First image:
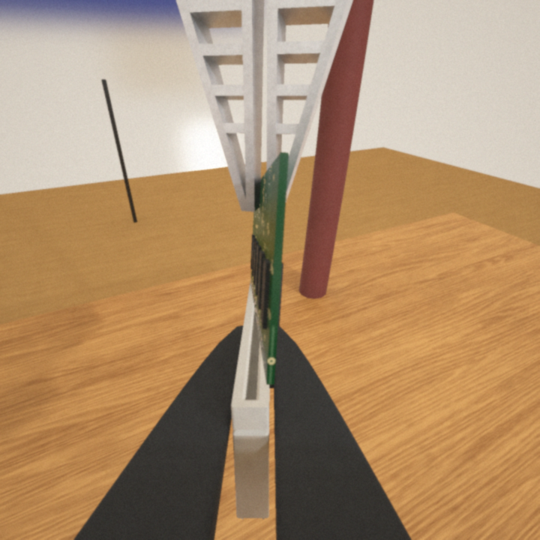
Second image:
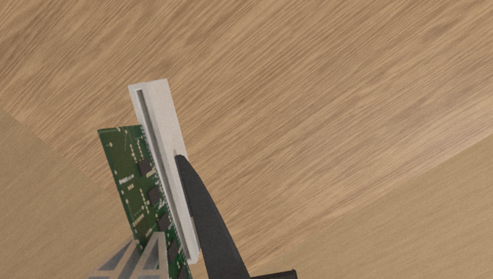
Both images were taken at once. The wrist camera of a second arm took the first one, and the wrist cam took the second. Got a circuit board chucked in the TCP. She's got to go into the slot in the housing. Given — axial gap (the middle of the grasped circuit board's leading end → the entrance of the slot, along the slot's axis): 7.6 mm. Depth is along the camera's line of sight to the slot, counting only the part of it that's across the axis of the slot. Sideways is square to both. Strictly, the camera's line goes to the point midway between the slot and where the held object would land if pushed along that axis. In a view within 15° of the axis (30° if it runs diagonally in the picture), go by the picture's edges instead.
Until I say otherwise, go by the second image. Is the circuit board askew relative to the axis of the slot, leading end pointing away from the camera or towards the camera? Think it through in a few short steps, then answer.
Leading end at (170, 214)
30 mm back along its center line: (153, 237)
If it were straight, that would be at (152, 248)
The difference has a component of 9.5 px towards the camera
At about 2.05 px/mm, that's 9.5 / 2.05 = 4.6 mm
Its back end leans asin(4.6 / 30) = 9° that way, so its leading end points away from the camera
Answer: away
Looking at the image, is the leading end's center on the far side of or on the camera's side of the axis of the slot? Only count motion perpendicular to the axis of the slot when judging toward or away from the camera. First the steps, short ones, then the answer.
The second image: leading end at (170, 214), slot at (165, 181)
The first image: leading end at (257, 311), slot at (257, 311)
Let g be the gap along the axis, d the offset away from the second image's camera, and s the offset to the right in the second image
s ≈ 11.1 mm
In the second image it looks 12.6 mm out along the axis: 0.46 g + 0.89 d - 0.06 s = 12.6
In the first image it looks -0.1 mm out along the axis: 0.9 g - 0.31 d - 0.32 s = -0.1
Solving: g = 7.6 mm, d = 11.0 mm
Answer: far side
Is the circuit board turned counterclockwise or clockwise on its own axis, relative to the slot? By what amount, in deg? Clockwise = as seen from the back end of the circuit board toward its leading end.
counterclockwise, 5 deg
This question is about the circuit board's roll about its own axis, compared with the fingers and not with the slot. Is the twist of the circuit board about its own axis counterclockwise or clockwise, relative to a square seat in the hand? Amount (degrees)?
counterclockwise, 16 deg
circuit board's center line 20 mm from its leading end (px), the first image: (260, 254)
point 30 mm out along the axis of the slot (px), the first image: (256, 237)
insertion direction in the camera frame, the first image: [0.00, 0.94, 0.33]
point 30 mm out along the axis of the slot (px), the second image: (146, 207)
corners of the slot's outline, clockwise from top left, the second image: (136, 93), (141, 92), (189, 257), (185, 258)
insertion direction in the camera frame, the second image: [0.01, -0.25, 0.97]
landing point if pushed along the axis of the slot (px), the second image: (173, 207)
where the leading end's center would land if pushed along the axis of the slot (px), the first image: (257, 331)
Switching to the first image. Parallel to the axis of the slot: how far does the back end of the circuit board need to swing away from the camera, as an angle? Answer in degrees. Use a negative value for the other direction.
-9
